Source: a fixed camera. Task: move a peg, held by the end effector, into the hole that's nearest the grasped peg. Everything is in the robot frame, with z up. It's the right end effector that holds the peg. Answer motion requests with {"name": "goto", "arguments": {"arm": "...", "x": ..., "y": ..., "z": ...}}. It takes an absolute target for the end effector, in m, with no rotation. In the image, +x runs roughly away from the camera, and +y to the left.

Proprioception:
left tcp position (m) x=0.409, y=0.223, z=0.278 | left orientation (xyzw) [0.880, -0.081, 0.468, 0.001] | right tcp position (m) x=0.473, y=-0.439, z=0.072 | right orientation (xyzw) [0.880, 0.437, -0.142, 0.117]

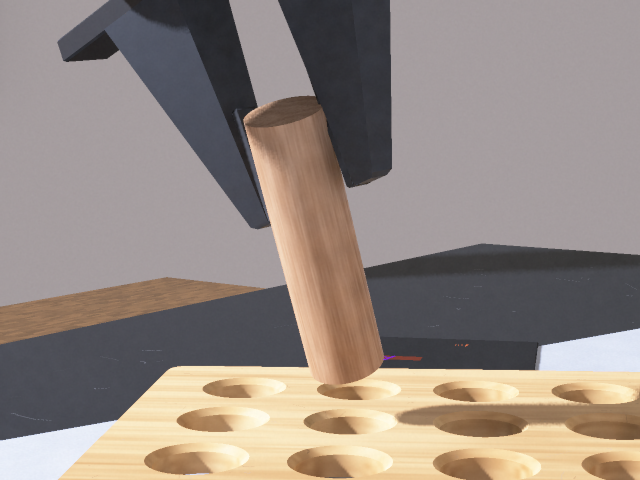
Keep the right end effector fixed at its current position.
{"name": "goto", "arguments": {"arm": "right", "x": 0.473, "y": -0.439, "z": 0.072}}
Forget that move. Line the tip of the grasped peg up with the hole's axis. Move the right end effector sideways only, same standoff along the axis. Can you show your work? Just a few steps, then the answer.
Now at x=0.473, y=-0.439, z=0.072
Move by x=-0.001, y=-0.001, z=0.000
x: 0.473 - 0.001 = 0.472
y: -0.439 - 0.001 = -0.440
z: 0.072 + 0.000 = 0.072
Answer: {"name": "goto", "arguments": {"arm": "right", "x": 0.472, "y": -0.440, "z": 0.072}}
